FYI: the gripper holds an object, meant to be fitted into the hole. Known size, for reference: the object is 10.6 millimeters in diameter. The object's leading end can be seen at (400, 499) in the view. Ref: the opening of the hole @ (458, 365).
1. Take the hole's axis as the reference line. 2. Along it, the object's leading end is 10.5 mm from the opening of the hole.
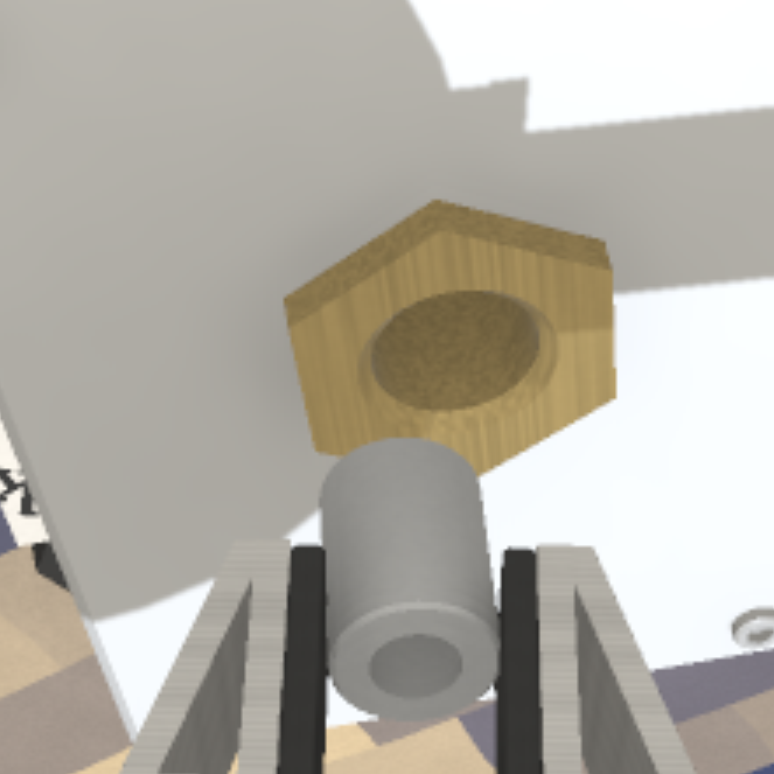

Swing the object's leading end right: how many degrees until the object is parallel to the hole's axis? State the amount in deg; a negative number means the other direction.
-3
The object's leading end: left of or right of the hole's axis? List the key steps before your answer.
Leading end at (400, 499), hole at (458, 365)
Gap along the axis ≈ 10.5 mm
Pushed straight in, it lands at (378, 381)
Its miss has a component of 81.1 px left
Scale that way ≈ 14.6 px/mm
Offset = 81.1 / 14.6 = 5.6 mm
Final answer: Left
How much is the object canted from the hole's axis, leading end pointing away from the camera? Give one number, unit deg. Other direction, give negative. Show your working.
If it were straight, the object would be seen about 51° from end-on
It's seen about 43° from end-on
Its tail end leans 51 - 43 = 8° closer to the camera, so its leading end points farther from the camera
Final answer: 8
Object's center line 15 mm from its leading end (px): (415, 665)
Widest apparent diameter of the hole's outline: 171 px
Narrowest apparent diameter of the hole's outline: 116 px
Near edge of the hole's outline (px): (447, 305)
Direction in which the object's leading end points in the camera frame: [-0.06, -0.73, 0.68]
